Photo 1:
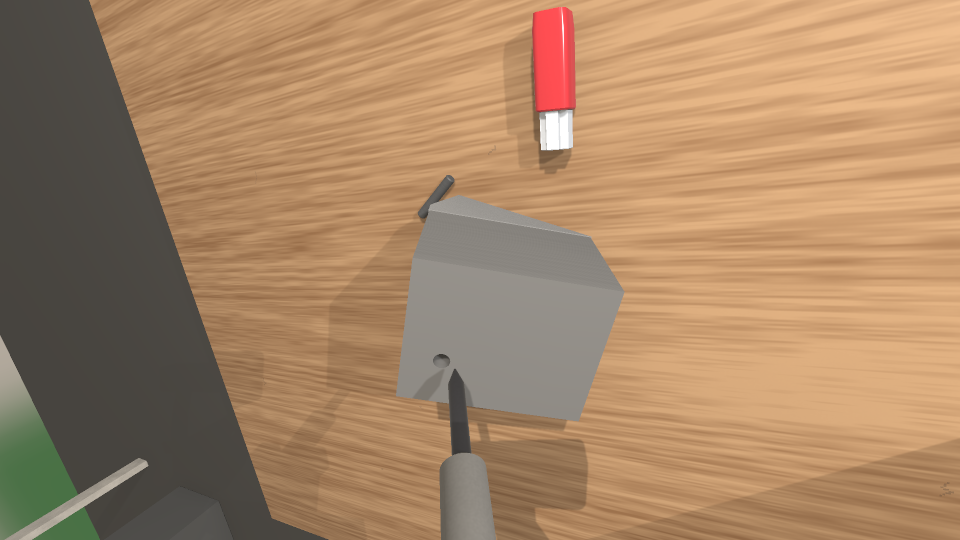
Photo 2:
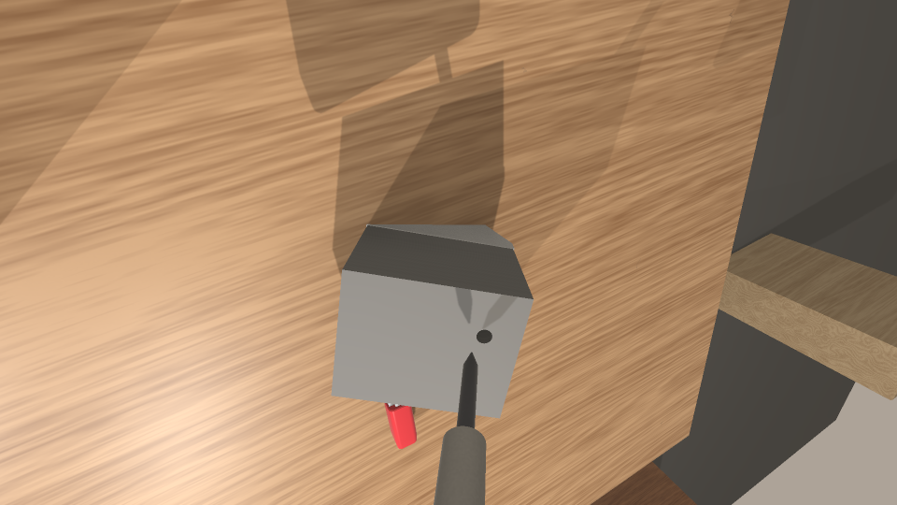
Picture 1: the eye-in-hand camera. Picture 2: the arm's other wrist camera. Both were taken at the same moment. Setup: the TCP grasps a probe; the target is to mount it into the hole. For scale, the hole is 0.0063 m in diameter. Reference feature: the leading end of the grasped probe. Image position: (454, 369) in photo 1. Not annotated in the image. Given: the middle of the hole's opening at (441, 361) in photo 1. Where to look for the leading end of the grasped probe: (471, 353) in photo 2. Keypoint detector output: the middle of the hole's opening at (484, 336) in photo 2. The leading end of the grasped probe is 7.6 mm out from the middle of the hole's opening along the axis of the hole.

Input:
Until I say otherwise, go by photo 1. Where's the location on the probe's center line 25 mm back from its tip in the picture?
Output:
(459, 422)
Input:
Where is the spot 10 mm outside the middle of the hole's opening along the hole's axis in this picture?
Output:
(439, 378)
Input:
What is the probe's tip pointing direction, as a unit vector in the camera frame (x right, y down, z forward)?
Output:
[-0.10, -0.42, 0.90]
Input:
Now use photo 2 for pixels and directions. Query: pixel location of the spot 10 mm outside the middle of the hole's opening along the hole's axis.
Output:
(486, 352)
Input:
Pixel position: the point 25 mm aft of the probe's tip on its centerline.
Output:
(467, 400)
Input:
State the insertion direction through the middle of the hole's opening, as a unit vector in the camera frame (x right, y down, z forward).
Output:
[0.00, -0.37, 0.93]
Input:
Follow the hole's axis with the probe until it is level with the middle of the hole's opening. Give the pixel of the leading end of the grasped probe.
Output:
(470, 341)
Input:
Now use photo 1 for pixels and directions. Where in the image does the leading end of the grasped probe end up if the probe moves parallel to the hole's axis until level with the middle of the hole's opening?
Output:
(456, 356)
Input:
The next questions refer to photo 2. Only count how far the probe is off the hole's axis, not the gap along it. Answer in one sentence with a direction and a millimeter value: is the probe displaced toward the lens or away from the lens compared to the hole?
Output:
It is displaced 1 mm away from the lens.
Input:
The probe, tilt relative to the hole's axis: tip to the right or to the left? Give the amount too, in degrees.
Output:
6 degrees right
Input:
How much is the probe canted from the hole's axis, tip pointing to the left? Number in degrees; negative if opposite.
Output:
-6
